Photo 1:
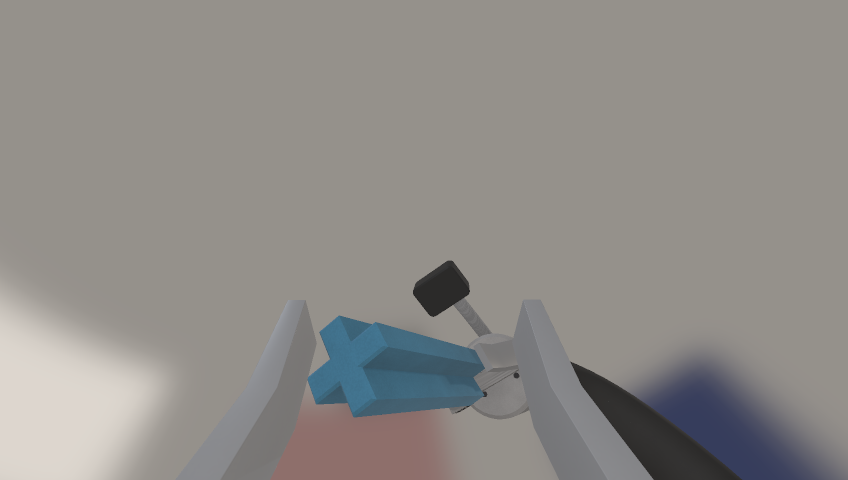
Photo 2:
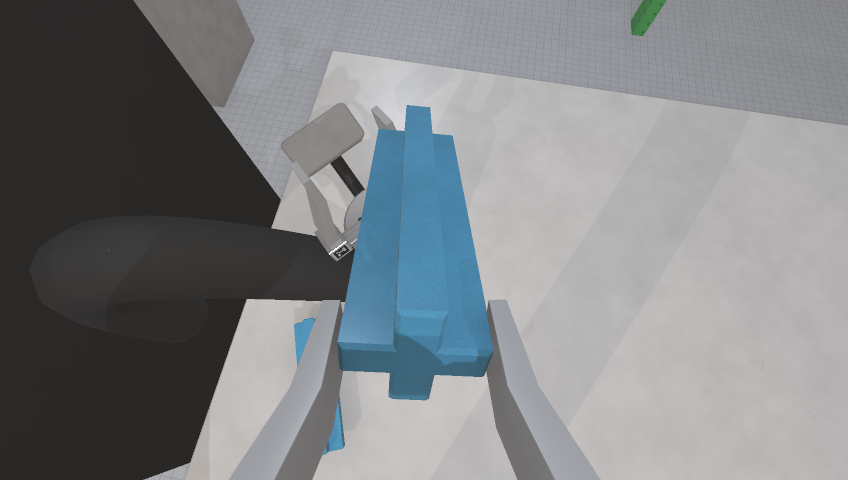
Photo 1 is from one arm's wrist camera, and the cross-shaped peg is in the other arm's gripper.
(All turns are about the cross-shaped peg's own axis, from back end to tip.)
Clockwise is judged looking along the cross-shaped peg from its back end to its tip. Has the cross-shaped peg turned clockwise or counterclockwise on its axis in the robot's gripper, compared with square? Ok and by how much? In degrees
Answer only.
5.2° clockwise
